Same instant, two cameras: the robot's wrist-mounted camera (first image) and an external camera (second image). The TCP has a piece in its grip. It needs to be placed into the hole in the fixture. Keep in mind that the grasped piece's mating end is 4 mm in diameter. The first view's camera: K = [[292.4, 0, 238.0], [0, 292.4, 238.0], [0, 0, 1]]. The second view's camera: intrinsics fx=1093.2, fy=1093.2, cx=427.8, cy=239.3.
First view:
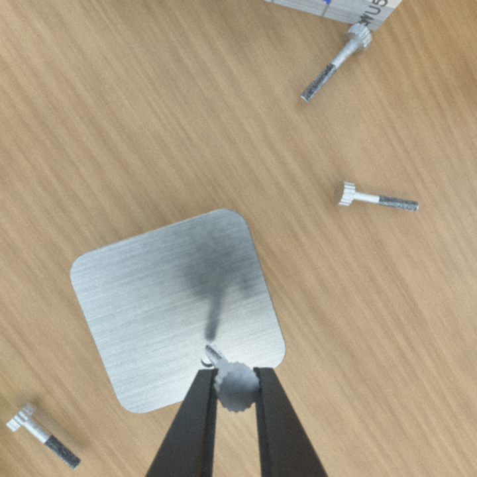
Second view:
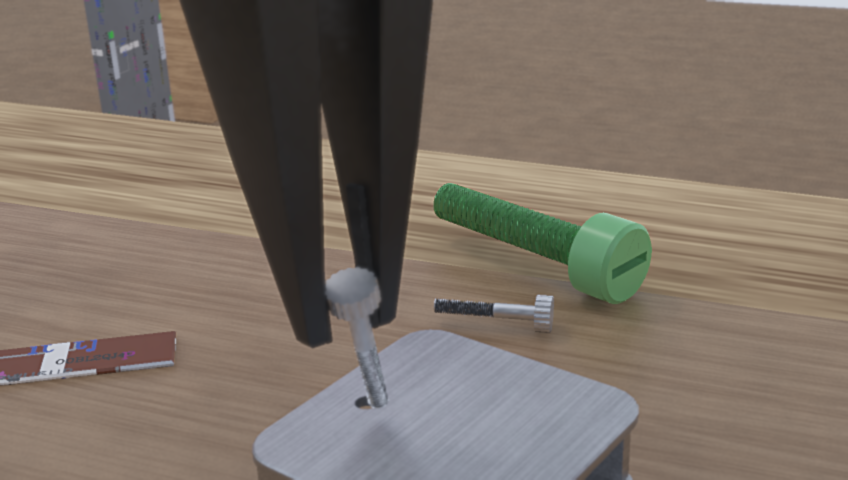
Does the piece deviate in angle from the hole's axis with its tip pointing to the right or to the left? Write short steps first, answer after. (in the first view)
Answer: Tip at [210, 348]
30 mm back along its center line: [238, 388]
If it were straight, that would be at [205, 414]
The difference has a component of 31.1 px to the right
At about 4.57 px/mm, that's 31.1 / 4.57 = 6.8 mm
Its rear end leans asin(6.8 / 30) = 13° that way, so its tip points to the left
Final answer: Left
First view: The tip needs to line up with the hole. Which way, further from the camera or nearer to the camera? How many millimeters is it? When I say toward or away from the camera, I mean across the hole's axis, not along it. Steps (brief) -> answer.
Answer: The first view: tip at [210, 348], hole at [208, 360]
The second view: tip at [378, 401], hole at [366, 402]
Let g be the gap along the axis, d the offset away from the first view's camera, and s the offset to the right in the first view
s ≈ 0.2 mm
In the first view it looks -3.5 mm out along the axis: 0.47 g + 0.88 d = -3.5
In the second view it looks 0.0 mm out along the axis: 0.84 g + 0.49 d - 0.23 s = 0.0
Solving: g = 3.4 mm, d = -5.8 mm
Final answer: 5.8 mm further
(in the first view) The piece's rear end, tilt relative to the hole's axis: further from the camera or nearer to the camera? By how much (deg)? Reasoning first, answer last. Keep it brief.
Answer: Tip at [210, 348]
30 mm back along its center line: [238, 388]
If it were straight, that would be at [205, 414]
The difference has a component of 23.8 px nearer to the camera
At about 4.32 px/mm, that's 23.8 / 4.32 = 5.5 mm
Its rear end leans asin(5.5 / 30) = 11° that way, so its tip points further from the camera
Final answer: 11 degrees nearer
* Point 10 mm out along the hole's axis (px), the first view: [207, 377]
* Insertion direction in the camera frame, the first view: [-0.06, -0.10, 0.99]
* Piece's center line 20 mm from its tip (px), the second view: [361, 329]
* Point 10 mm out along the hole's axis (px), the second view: [363, 359]
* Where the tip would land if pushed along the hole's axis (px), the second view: [379, 416]
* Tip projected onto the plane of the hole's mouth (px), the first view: [210, 343]
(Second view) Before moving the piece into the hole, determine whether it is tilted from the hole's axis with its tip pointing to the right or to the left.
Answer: Right
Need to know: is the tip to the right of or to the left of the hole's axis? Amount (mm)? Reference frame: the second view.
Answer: 2.4 mm right
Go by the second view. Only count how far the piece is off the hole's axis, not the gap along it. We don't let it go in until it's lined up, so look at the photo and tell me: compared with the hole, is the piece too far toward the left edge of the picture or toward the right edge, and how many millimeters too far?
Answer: Toward the right edge, 2.4 mm
